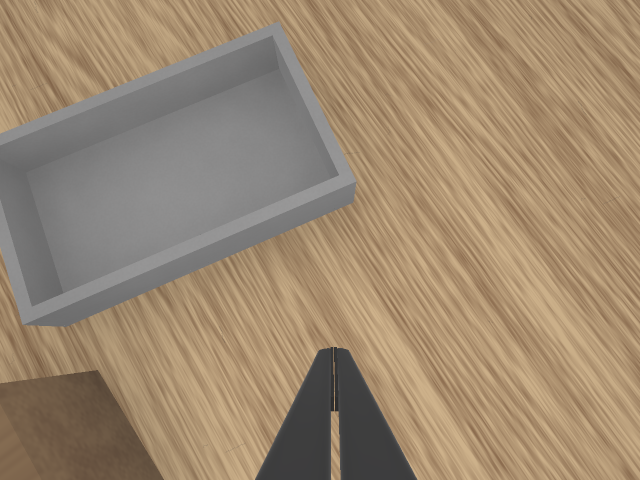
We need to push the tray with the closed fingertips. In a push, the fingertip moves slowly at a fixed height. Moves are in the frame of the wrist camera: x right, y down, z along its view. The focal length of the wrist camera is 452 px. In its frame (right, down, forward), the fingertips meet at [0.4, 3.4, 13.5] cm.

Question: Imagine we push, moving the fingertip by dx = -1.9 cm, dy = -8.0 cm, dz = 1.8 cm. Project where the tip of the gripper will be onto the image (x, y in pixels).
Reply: [276, 103]

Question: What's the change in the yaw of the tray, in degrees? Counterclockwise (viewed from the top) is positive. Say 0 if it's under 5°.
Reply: 31

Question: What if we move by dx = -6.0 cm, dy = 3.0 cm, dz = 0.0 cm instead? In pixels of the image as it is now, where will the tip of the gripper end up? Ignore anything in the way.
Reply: [134, 454]

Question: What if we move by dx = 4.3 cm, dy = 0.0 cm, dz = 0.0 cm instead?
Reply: [478, 353]
